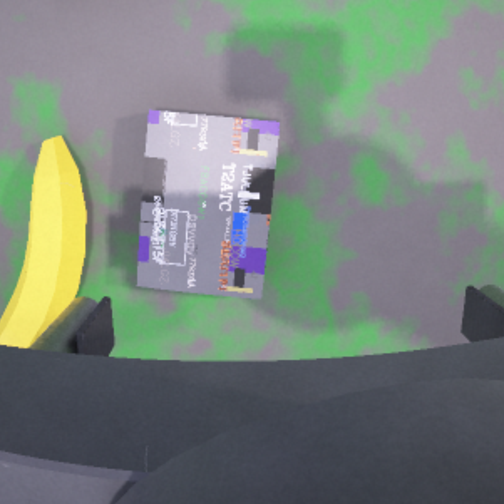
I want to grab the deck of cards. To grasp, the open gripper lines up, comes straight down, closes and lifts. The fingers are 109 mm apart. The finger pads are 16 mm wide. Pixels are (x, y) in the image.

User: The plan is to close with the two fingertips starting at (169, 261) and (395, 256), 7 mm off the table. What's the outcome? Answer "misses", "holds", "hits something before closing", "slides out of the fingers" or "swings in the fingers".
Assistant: hits something before closing
